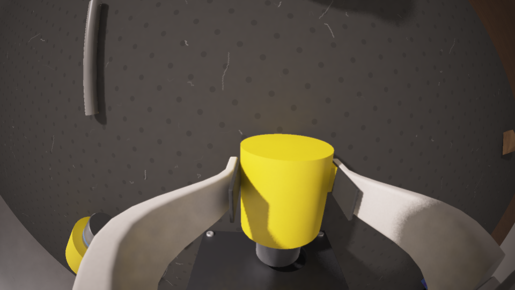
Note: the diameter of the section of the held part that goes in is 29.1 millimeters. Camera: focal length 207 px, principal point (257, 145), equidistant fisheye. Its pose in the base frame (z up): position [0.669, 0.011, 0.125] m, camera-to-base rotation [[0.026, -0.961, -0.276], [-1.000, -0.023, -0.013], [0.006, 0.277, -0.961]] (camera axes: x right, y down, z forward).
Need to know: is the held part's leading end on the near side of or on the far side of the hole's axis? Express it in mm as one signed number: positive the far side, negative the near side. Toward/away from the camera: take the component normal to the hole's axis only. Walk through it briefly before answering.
Leading end at (277, 251), hole at (285, 255)
Gap along the axis ≈ 2.2 mm
Pushed straight in, it lands at (277, 254)
Its miss has a component of 0.3 px to the far side
Scale that way ≈ 1.02 px/mm
Offset = 0.3 / 1.02 = 0.3 mm
Answer: 0.3

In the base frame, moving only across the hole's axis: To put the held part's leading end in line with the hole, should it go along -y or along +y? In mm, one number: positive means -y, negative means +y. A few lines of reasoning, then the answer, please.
Move right ≈ 5.5 mm, along [0.00, -0.98, 0.19]
Move to the far side ≈ -0.3 mm, along [0.00, -0.19, -0.98]
y: 5.5 × -0.98 + -0.3 × -0.19 = -5.3 mm
Answer: 5.3

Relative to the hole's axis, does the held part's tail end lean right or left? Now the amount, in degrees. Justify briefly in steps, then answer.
Leading end at (277, 251)
50 mm back along its center line: (284, 187)
If it were straight, that would be at (284, 187)
The difference has a component of 0.0 px left
At about 1.81 px/mm, that's 0.0 / 1.81 = 0.0 mm
Its tail end leans asin(0.0 / 50) = 0° that way
Answer: 0 degrees

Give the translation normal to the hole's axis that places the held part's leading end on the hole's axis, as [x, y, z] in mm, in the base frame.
[0.0, -5.3, 1.3]

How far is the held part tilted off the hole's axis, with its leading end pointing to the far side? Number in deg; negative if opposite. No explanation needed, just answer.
0

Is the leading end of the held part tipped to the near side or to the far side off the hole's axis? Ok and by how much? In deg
0 degrees

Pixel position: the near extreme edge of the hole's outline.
(283, 271)

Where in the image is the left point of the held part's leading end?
(257, 249)

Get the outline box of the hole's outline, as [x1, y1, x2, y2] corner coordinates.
[263, 241, 306, 271]

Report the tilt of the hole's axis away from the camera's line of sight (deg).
44

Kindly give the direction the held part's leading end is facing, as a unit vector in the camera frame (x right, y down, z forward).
[-0.02, 0.96, 0.28]

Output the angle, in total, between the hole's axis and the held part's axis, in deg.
0
